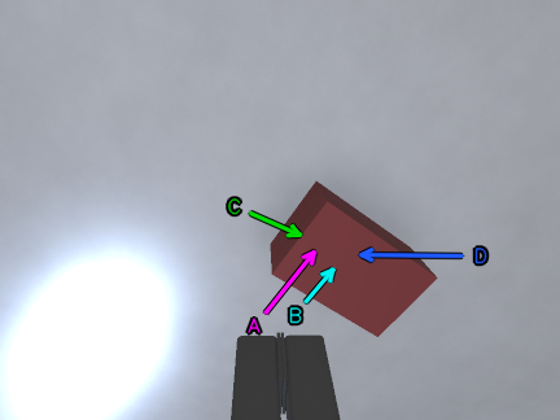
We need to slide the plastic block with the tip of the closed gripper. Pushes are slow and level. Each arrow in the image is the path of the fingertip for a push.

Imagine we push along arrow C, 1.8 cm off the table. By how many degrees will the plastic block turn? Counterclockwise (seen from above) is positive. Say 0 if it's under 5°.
0
